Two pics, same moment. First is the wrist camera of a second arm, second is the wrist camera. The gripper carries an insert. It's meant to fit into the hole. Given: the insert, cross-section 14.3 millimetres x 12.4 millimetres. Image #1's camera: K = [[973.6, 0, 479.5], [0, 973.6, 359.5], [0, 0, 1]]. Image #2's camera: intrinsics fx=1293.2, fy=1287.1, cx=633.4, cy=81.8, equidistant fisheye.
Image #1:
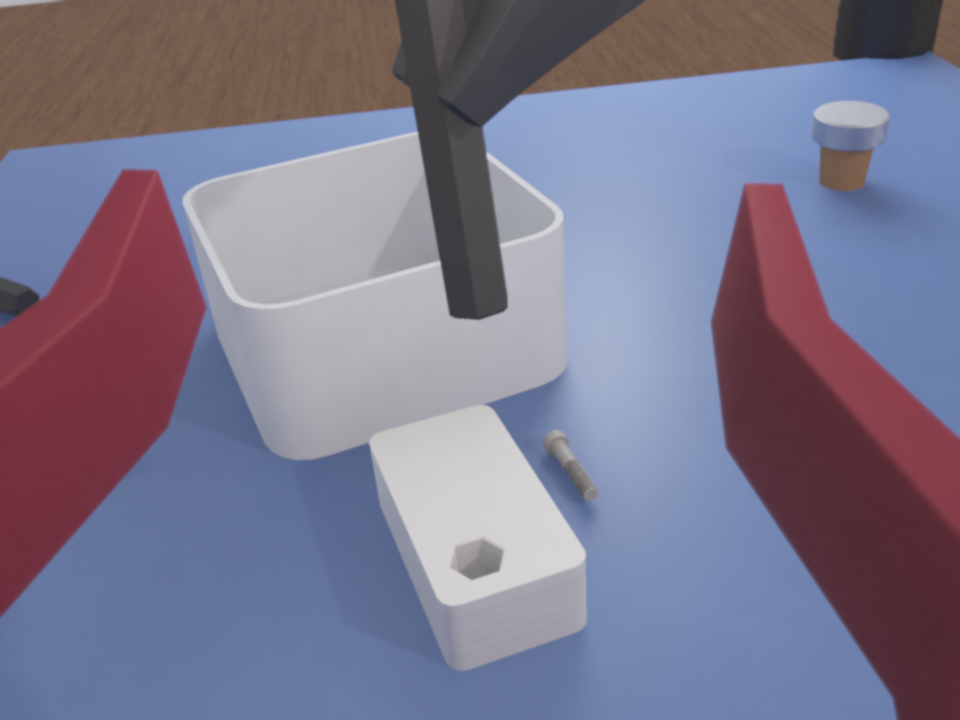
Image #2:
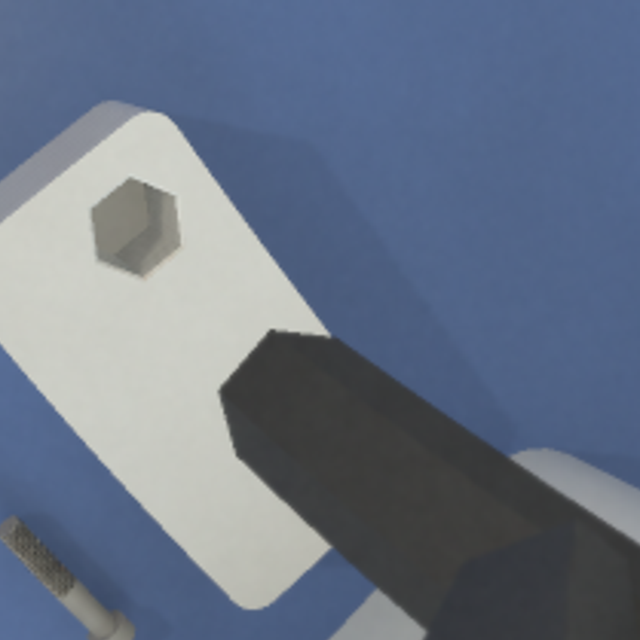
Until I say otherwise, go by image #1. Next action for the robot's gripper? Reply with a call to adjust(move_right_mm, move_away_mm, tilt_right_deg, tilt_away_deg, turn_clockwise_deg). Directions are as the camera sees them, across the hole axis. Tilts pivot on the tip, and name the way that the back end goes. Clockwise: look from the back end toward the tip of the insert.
adjust(-6.0, -1.8, 4, -12, 9)
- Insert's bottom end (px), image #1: (479, 310)
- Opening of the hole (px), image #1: (476, 557)
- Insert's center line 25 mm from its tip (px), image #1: (461, 195)
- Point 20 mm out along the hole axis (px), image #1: (470, 498)
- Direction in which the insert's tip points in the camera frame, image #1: [0.15, 0.91, 0.38]
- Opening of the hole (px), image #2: (137, 228)
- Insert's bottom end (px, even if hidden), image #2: (280, 391)
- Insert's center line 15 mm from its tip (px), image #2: (368, 463)
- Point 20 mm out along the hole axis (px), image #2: (176, 252)
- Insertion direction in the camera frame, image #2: [-0.59, -0.05, 0.81]
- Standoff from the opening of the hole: 71 mm
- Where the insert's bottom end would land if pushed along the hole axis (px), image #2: (103, 255)
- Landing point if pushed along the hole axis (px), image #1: (499, 550)
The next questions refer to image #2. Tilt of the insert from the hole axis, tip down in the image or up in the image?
Up
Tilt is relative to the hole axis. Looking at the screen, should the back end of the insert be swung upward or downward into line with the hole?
upward
